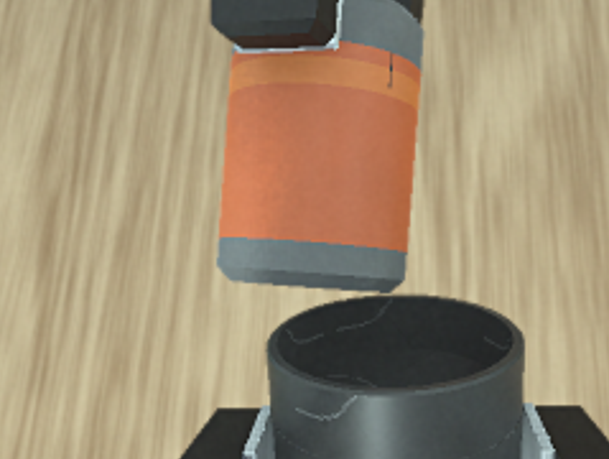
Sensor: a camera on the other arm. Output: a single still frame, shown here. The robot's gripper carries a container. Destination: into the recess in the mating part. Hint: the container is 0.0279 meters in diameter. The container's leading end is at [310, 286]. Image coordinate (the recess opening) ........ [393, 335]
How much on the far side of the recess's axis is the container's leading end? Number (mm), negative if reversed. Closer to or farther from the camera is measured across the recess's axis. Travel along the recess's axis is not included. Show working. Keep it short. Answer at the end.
Leading end at [310, 286], recess at [393, 335]
Gap along the axis ≈ 4.6 mm
Pushed straight in, it lands at [312, 315]
Its miss has a component of 23.1 px further from the camera
Scale that way ≈ 2.52 px/mm
Offset = 23.1 / 2.52 = 9.2 mm
Final answer: 9.2
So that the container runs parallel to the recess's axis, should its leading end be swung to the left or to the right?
Right
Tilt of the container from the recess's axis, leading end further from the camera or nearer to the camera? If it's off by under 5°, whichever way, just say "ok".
Nearer
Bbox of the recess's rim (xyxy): [277, 296, 512, 387]
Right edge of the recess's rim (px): [510, 329]
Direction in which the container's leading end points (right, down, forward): [-0.08, 1.00, 0.01]
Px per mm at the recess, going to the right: 7.2
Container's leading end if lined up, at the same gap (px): [392, 303]
